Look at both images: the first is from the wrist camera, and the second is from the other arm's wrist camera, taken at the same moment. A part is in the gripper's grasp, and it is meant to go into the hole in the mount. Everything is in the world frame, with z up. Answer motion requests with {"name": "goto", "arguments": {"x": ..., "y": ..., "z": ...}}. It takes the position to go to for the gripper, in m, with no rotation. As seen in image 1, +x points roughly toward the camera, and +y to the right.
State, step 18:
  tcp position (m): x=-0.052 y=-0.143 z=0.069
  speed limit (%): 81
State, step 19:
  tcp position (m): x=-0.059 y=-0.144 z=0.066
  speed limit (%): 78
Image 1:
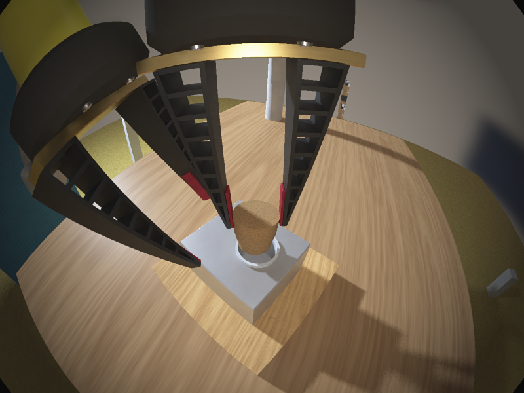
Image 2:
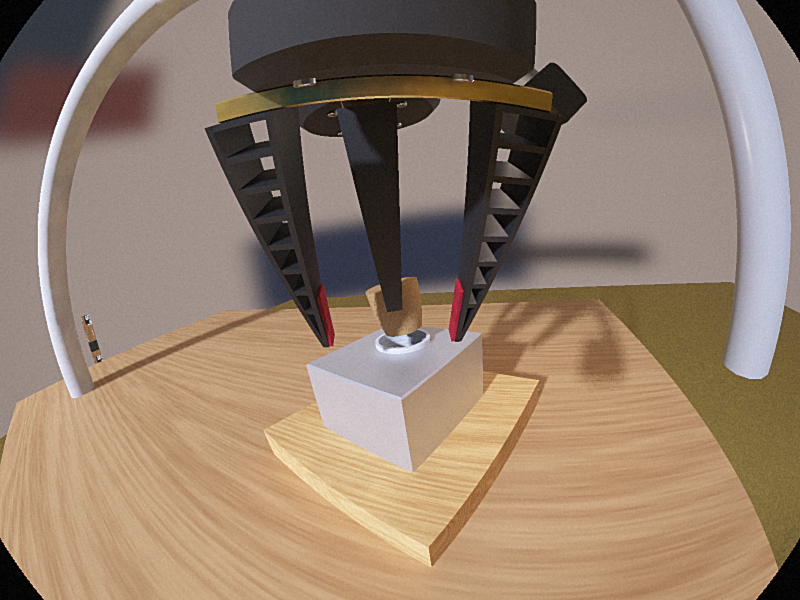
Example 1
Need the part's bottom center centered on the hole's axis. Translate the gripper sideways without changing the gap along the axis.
{"name": "goto", "arguments": {"x": -0.060, "y": -0.141, "z": 0.066}}
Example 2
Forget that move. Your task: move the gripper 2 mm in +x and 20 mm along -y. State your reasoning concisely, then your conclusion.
Now at x=-0.059 y=-0.144 z=0.066
Move by x=0.002 y=-0.020 z=0.000
x: -0.059 + 0.002 = -0.057
y: -0.144 - 0.020 = -0.164
z: 0.066 + 0.000 = 0.066
Answer: {"name": "goto", "arguments": {"x": -0.057, "y": -0.164, "z": 0.066}}
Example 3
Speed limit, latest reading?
78%
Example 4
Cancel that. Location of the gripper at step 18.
x=-0.052 y=-0.143 z=0.069
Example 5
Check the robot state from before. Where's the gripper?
x=-0.059 y=-0.144 z=0.066
